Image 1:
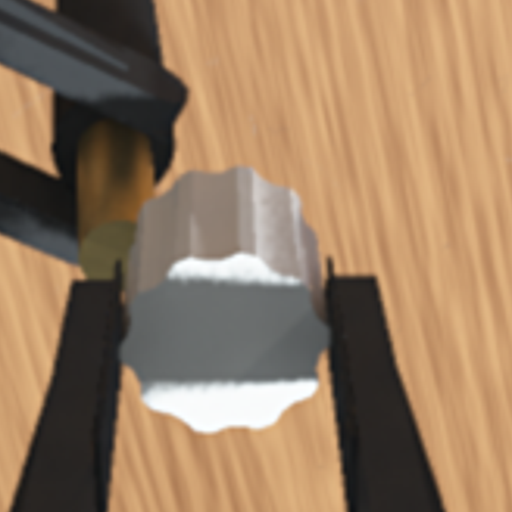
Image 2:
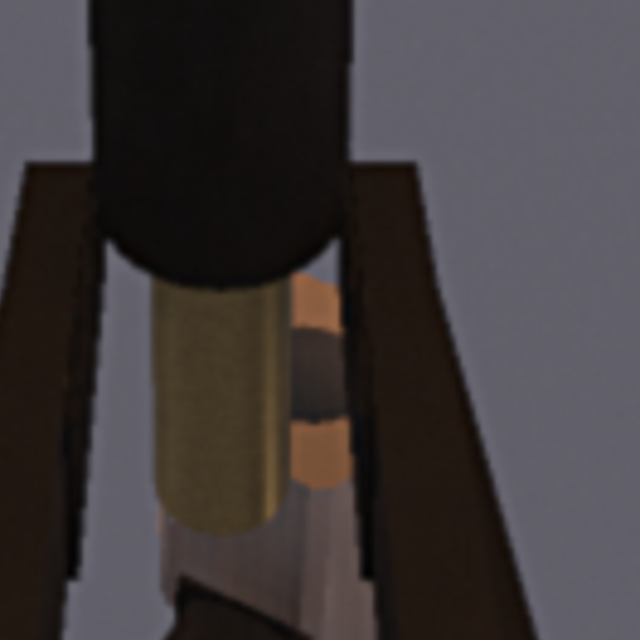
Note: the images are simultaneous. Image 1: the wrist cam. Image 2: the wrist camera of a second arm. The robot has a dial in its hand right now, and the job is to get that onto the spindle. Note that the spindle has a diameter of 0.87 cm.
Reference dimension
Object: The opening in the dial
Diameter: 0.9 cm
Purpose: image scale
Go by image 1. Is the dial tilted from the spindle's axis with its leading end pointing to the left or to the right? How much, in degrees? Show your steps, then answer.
Leading end at (224, 247)
10 mm back along its center line: (224, 305)
If it were straight, that would be at (234, 305)
The difference has a component of 10.3 px to the left
At about 10.25 px/mm, that's 10.3 / 10.25 = 1.0 mm
Its rear end leans asin(1.0 / 10) = 6° that way, so its leading end points to the right
So: right, 6°
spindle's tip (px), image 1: (120, 256)
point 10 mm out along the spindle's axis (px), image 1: (123, 314)
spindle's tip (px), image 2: (221, 476)
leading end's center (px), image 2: (307, 373)
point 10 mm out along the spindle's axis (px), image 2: (221, 585)
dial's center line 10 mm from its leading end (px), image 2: (298, 489)
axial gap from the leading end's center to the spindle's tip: 1.1 mm
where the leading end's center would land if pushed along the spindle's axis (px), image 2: (307, 361)
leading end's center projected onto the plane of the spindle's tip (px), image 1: (222, 241)
